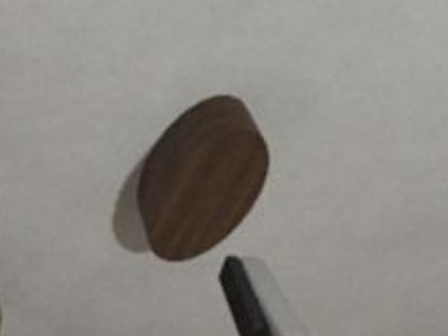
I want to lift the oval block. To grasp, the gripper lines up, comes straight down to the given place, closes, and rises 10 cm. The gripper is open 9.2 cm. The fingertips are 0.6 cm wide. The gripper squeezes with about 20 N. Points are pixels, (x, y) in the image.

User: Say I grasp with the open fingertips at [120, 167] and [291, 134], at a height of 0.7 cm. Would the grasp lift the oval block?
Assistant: Yes
